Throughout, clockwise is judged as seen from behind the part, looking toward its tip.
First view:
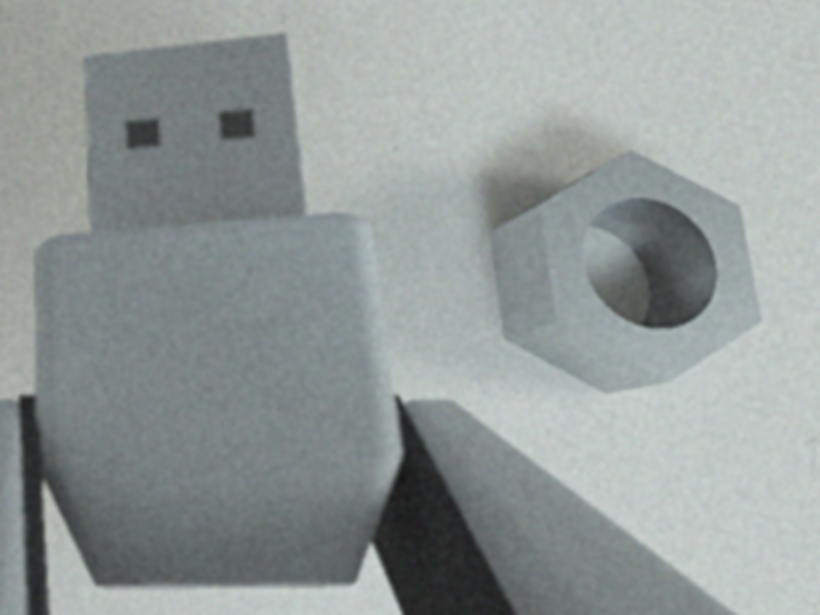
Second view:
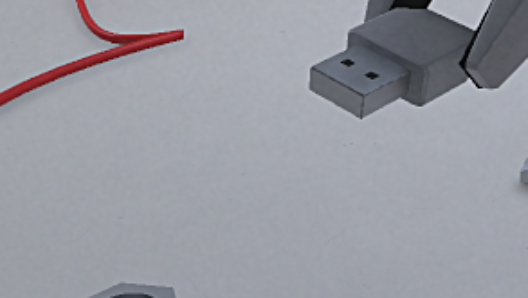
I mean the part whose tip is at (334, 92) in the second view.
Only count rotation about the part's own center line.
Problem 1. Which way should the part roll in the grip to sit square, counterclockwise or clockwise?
clockwise
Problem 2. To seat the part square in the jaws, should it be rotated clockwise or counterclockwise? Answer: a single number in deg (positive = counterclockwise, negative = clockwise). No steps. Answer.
-13
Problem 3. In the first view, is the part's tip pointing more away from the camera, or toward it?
away
